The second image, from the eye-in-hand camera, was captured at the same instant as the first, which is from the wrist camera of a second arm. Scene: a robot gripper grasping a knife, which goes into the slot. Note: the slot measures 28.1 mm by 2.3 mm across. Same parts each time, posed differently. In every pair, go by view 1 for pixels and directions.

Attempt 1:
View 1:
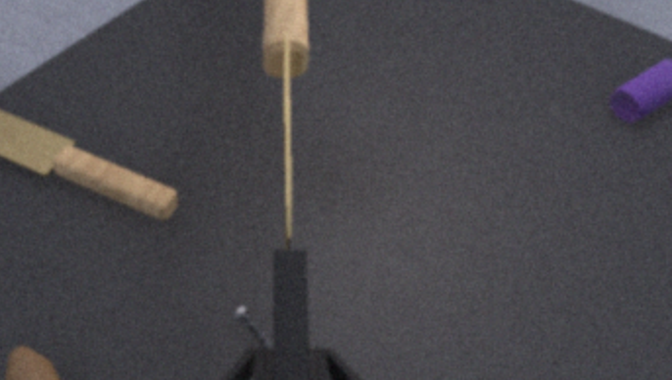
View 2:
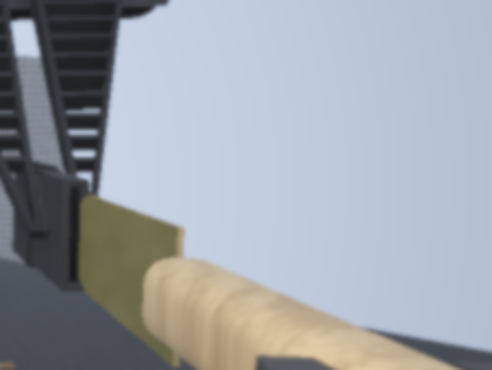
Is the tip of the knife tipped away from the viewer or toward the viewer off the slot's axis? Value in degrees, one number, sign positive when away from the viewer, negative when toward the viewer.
0

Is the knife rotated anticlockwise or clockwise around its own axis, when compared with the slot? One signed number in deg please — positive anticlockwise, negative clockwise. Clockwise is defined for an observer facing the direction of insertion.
0
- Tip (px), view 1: (288, 261)
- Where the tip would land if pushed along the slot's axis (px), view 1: (288, 285)
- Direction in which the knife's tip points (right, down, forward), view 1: [0.00, 0.71, -0.70]
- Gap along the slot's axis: 7 mm

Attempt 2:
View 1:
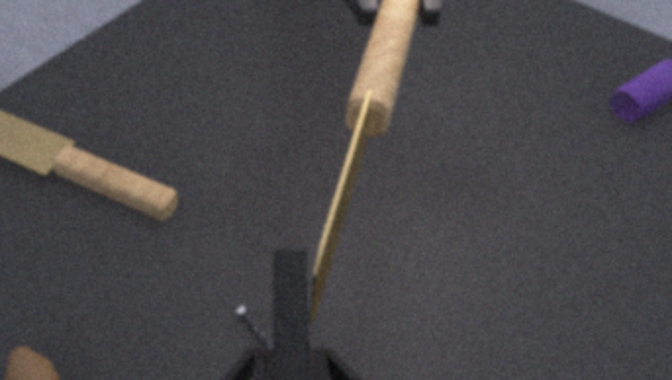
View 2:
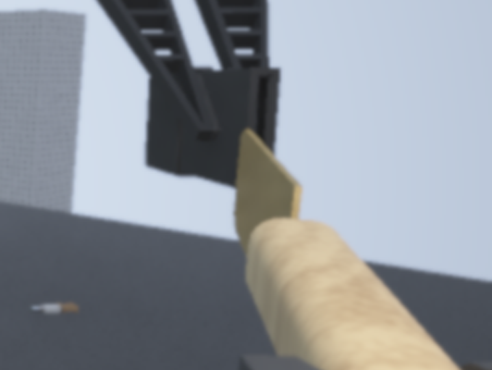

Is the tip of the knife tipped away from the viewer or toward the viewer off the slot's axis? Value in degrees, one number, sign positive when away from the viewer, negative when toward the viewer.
-7

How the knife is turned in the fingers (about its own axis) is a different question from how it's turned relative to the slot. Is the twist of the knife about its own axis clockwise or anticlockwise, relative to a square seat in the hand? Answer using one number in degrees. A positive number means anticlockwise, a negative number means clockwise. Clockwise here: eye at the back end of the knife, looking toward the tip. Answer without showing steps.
1

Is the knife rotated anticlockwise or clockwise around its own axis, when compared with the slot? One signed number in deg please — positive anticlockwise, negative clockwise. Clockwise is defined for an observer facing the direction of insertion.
0
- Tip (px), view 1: (312, 300)
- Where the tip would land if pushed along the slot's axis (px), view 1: (312, 308)
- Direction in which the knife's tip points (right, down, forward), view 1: [-0.28, 0.61, -0.74]
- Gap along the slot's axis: 2 mm

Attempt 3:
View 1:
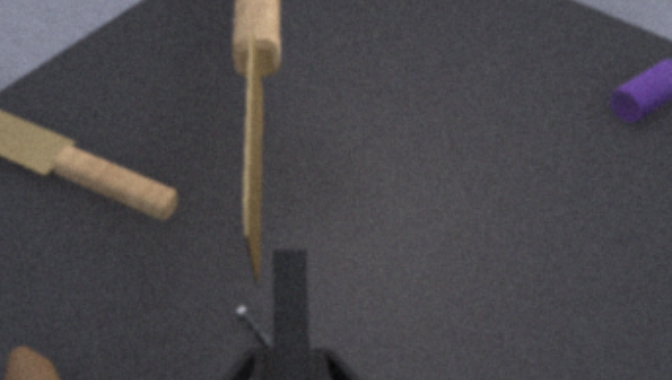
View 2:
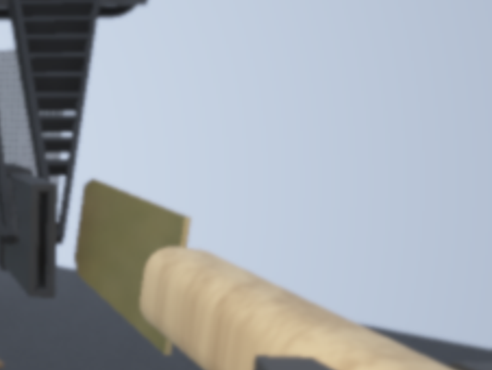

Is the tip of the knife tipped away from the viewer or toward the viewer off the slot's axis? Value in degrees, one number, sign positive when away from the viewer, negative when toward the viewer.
-2

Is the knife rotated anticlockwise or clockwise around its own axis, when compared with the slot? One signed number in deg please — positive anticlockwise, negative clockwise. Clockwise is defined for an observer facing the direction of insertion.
-5
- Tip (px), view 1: (251, 261)
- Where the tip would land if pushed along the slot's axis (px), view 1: (251, 273)
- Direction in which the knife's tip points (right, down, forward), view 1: [0.00, 0.69, -0.72]
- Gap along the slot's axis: 3 mm

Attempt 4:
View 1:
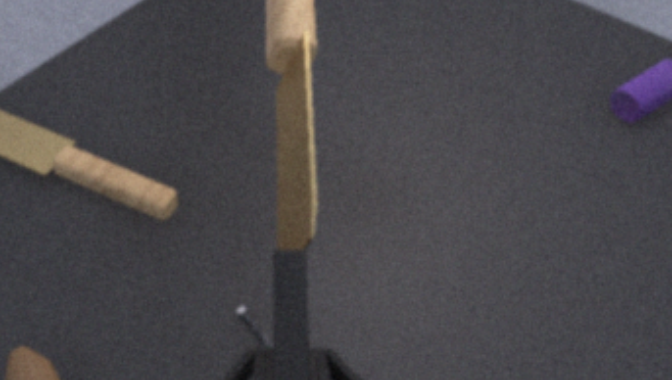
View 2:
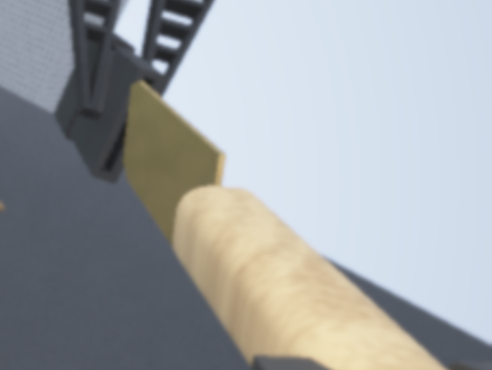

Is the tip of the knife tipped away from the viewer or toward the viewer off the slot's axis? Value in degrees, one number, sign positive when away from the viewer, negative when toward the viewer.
0

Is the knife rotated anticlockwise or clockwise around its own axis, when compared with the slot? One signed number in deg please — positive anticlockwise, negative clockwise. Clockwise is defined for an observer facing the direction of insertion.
18
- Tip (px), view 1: (297, 260)
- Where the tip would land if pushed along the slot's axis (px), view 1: (297, 281)
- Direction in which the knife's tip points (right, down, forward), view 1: [0.01, 0.71, -0.70]
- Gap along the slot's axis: 6 mm
